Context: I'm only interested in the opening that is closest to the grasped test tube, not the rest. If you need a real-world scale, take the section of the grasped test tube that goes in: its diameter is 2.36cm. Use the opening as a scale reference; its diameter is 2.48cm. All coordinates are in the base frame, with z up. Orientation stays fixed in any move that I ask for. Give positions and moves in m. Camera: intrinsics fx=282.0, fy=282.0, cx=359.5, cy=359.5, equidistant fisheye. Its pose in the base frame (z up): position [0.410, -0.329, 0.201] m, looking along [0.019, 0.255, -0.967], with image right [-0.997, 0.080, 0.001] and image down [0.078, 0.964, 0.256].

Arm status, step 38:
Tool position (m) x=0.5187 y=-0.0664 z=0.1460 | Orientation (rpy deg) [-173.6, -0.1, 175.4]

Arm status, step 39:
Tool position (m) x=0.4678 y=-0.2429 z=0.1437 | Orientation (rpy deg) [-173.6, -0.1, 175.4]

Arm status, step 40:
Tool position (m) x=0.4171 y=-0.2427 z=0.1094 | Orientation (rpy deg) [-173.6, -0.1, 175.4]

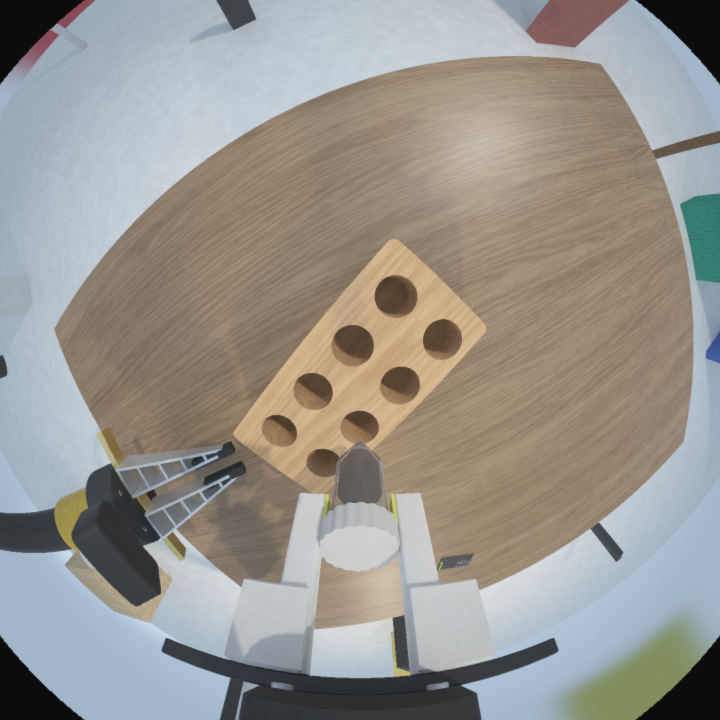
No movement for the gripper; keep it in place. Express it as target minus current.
x=0.0000 y=0.0000 z=0.0000
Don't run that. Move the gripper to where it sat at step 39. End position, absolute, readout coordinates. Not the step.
x=0.4678 y=-0.2429 z=0.1437
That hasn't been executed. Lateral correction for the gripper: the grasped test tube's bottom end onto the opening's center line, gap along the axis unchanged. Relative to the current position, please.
x=0.0000 y=-0.0002 z=0.0000
